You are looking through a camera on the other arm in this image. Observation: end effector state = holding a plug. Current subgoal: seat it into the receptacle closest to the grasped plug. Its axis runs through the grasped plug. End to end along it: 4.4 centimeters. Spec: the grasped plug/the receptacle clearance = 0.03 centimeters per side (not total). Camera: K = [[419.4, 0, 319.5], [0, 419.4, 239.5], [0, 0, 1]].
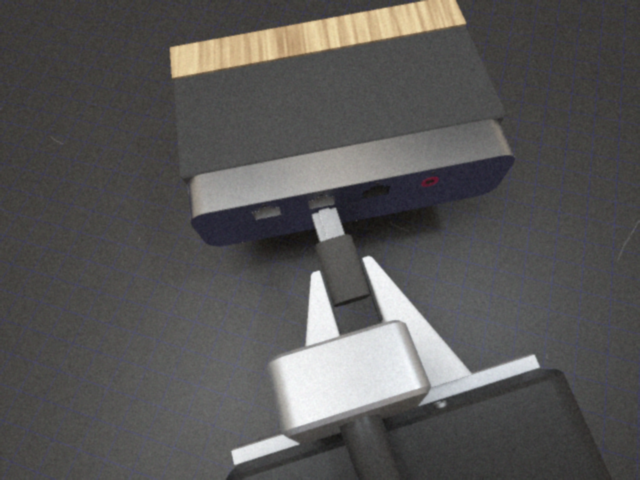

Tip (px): [324, 213]

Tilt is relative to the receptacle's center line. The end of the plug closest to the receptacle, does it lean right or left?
It leans left.

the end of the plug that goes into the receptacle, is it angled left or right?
left
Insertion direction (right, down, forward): [-0.19, -0.90, 0.39]
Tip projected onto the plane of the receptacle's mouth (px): [321, 202]
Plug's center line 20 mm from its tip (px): [336, 251]
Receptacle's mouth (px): [321, 202]
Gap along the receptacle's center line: 6.3 mm
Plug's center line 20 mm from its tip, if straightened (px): [332, 251]

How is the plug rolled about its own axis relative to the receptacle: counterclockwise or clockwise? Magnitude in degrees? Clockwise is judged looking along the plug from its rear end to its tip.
0°
